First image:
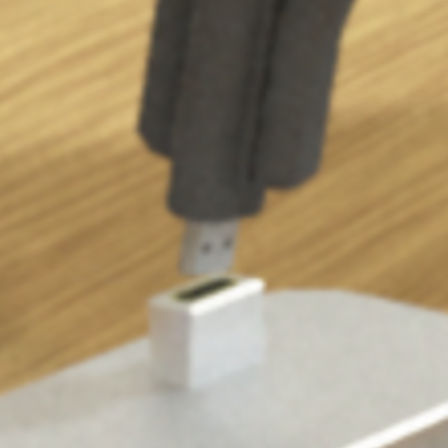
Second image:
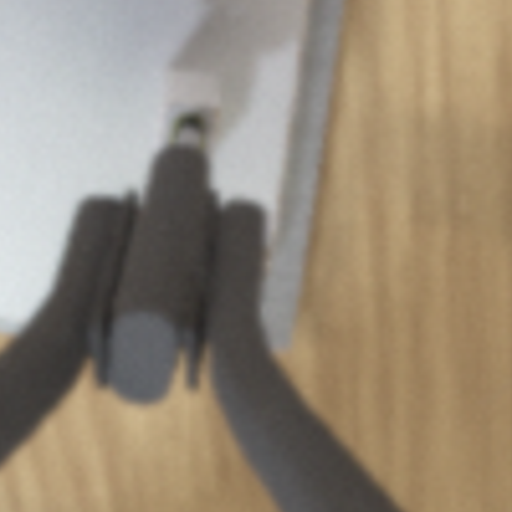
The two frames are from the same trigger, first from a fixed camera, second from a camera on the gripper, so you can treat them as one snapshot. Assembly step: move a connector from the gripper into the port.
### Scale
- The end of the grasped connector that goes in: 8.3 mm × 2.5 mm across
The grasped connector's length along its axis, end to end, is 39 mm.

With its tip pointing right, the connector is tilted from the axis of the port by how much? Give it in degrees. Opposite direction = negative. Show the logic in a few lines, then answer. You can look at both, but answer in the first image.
Tip at (204, 270)
30 mm back along its center line: (245, 13)
If it were straight, that would be at (196, 12)
The difference has a component of 49.7 px right
At about 9.05 px/mm, that's 49.7 / 9.05 = 5.5 mm
Its rear end leans asin(5.5 / 30) = 11° that way, so its tip points left
Final answer: -11
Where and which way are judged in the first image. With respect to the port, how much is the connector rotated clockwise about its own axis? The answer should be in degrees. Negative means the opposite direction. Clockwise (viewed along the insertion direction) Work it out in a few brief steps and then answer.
Across its tip, its midline runs from (195, 267) to (212, 273)
Matched to the port, that would run from (196, 267) to (212, 273)
So it's rolled about 0°
Final answer: 0
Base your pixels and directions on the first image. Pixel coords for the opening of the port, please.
(205, 290)
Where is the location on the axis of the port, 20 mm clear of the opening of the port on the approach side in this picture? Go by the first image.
(199, 120)
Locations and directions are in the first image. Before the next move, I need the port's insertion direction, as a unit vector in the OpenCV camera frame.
[0.06, 0.92, 0.38]
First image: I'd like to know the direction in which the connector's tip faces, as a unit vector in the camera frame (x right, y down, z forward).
[-0.13, 0.92, 0.36]
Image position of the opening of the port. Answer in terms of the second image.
(186, 149)
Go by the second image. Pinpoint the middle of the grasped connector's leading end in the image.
(186, 156)
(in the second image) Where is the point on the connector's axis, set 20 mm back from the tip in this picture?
(165, 253)
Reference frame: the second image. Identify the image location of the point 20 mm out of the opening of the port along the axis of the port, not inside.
(190, 224)
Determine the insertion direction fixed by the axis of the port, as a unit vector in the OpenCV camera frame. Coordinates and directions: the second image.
[-0.11, -0.42, 0.90]
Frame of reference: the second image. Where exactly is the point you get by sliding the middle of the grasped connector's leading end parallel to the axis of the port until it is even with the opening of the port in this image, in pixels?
(186, 148)
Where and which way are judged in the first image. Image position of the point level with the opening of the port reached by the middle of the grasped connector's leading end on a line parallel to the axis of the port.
(204, 290)
